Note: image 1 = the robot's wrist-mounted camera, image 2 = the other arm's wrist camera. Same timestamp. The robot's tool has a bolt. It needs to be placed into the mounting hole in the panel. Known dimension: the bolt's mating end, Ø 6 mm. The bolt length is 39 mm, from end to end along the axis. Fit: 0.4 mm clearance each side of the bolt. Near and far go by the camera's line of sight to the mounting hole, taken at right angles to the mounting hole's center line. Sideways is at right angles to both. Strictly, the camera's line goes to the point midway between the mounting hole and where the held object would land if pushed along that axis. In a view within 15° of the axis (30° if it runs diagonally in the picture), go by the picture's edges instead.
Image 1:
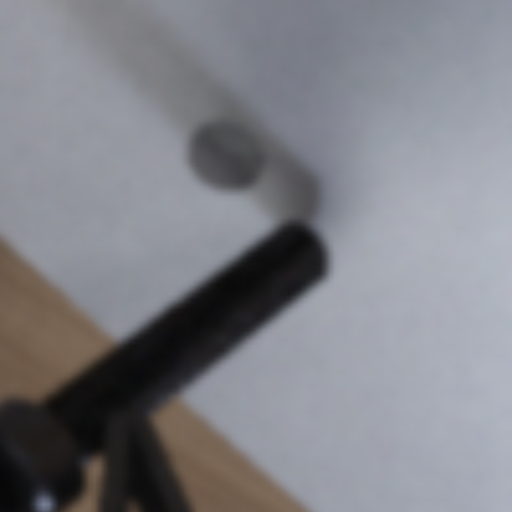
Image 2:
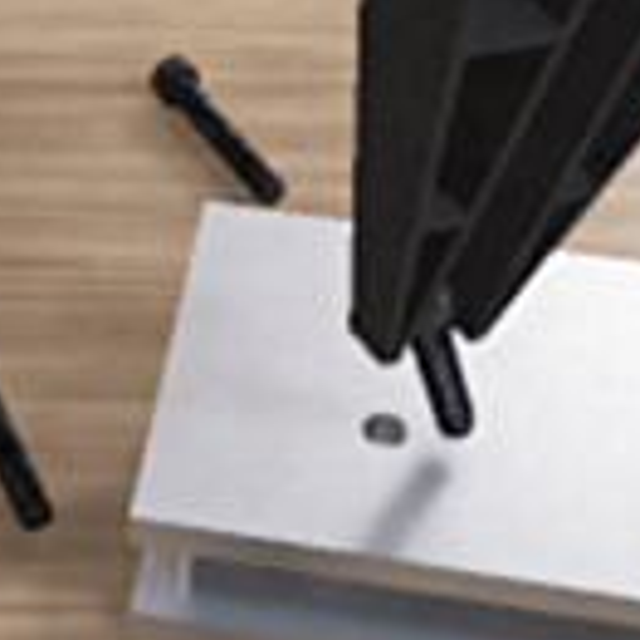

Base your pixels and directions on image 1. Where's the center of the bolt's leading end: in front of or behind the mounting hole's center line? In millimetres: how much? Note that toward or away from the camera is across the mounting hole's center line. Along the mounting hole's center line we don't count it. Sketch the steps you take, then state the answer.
Image 1: leading end at (303, 251), mounting hole at (225, 156)
Image 2: leading end at (456, 422), mounting hole at (385, 430)
Let g be the gap along the axis, d the offset away from image 1's camera, and s the offset to the right in image 1
s ≈ 9.2 mm
In image 1 it looks 3.9 mm out along the axis: 0.53 g + 0.85 d - 0.04 s = 3.9
In image 2 it looks 3.0 mm out along the axis: 0.64 g - 0.7 d + 0.3 s = 3.0
Solving: g = 3.5 mm, d = 2.8 mm
Final answer: Behind, 2.8 mm

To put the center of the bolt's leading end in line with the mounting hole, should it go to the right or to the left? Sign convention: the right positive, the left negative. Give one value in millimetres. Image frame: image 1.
-9.2

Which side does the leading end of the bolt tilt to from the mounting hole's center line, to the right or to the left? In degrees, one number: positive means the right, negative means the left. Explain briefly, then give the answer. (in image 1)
Leading end at (303, 251)
30 mm back along its center line: (71, 427)
If it were straight, that would be at (212, 462)
The difference has a component of 142.6 px to the left
At about 13.9 px/mm, that's 142.6 / 13.9 = 10.3 mm
Its rear end leans asin(10.3 / 30) = 20° that way, so its leading end points to the right
Final answer: +20

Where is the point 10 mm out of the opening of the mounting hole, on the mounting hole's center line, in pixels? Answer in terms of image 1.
(194, 215)

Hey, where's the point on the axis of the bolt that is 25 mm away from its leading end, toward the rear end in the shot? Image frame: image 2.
(430, 337)

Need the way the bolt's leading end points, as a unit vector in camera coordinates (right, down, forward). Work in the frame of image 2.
[0.27, 0.39, 0.88]

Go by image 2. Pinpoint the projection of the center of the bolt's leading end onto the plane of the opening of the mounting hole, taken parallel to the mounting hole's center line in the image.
(452, 438)

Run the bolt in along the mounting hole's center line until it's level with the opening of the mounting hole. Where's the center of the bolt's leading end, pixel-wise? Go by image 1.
(312, 230)

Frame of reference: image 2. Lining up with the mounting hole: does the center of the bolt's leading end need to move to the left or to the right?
Left
